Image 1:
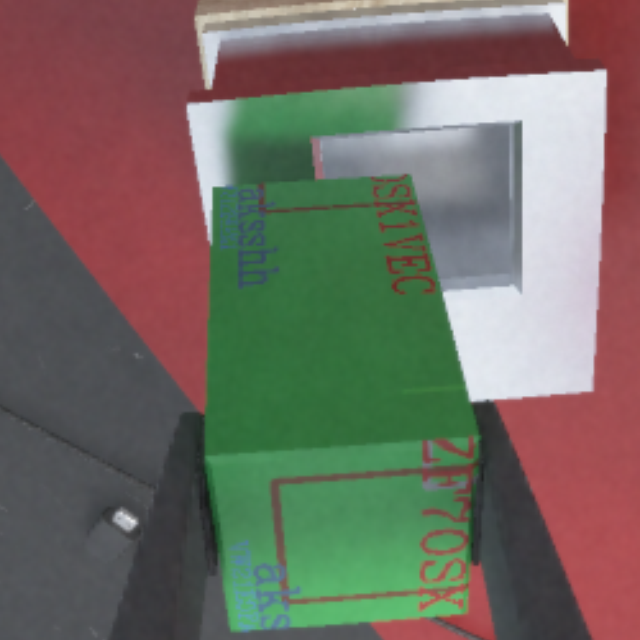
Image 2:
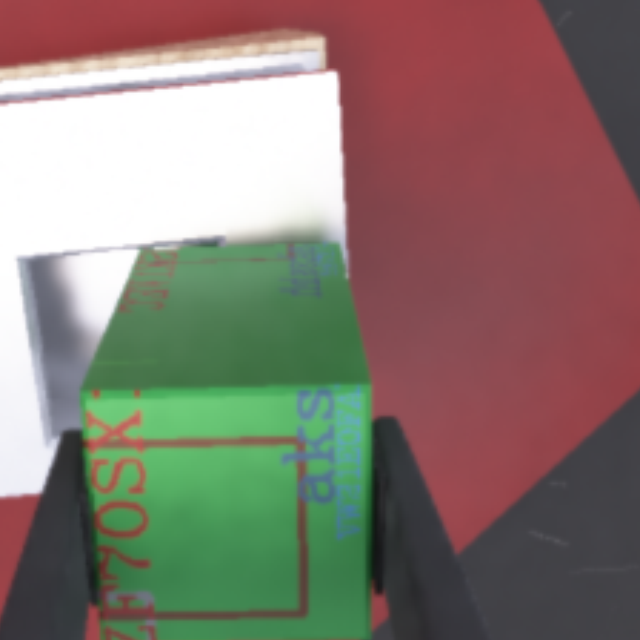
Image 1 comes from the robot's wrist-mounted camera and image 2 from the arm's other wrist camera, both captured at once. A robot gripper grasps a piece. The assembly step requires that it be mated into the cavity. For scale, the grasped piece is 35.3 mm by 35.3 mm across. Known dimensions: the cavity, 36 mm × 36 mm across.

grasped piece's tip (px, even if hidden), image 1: [315, 261]
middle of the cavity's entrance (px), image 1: [422, 219]
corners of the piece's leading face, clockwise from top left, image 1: [217, 188], [405, 176], [405, 328], [233, 339]
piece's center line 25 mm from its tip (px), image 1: [324, 340]
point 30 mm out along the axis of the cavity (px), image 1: [437, 306]
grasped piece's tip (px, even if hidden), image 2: [242, 340]
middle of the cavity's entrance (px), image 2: [132, 345]
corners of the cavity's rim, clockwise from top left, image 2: [23, 262], [218, 243], [236, 424], [51, 441]
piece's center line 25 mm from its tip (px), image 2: [239, 389]
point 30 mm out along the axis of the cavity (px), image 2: [121, 405]
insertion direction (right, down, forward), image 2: [-0.01, -0.36, 0.93]
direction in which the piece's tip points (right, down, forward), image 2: [0.04, -0.35, 0.94]
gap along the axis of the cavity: 8.7 mm
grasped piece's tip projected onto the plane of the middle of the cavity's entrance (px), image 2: [241, 325]
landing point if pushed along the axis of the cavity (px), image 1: [315, 237]
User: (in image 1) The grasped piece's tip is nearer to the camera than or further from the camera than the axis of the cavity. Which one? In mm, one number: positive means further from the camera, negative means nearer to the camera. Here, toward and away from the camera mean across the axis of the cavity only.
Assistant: 1.7
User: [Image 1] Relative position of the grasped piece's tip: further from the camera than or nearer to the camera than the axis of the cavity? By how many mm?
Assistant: 1.7 mm further
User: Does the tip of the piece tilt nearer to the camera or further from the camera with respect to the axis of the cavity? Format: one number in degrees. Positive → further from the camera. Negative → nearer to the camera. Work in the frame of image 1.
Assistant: -1
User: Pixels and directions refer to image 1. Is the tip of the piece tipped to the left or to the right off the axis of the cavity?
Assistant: left
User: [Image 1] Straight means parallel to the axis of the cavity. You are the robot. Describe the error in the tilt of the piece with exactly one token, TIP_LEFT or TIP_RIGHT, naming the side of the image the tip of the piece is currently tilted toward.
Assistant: TIP_LEFT
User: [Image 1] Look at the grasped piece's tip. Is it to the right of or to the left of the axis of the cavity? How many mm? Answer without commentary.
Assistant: 20.8 mm left
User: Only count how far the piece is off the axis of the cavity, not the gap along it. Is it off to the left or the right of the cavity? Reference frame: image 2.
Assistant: right
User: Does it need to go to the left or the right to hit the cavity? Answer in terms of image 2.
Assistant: left
